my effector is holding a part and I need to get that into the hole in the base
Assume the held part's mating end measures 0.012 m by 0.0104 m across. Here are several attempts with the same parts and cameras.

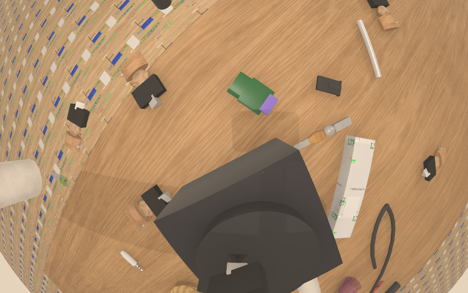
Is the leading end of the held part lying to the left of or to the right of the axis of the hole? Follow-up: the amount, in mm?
0.0 mm
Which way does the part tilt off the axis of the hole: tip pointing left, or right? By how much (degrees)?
Left, 0.1°

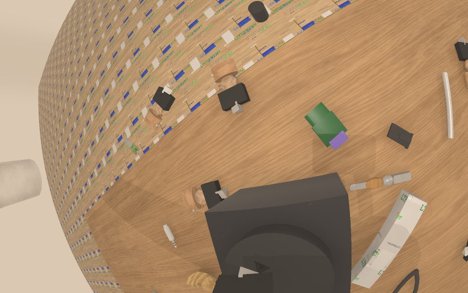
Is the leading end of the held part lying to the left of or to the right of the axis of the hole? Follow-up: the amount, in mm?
Left, 6.0 mm
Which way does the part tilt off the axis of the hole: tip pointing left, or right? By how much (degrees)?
Left, 13.4°

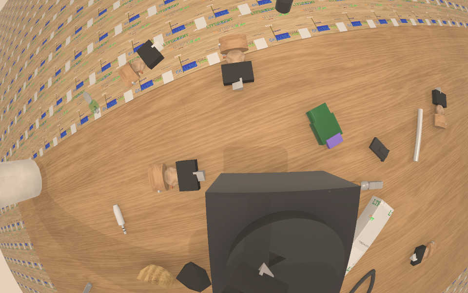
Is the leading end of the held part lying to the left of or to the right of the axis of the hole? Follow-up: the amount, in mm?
Left, 7.5 mm
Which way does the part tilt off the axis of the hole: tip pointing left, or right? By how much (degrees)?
Right, 16.6°
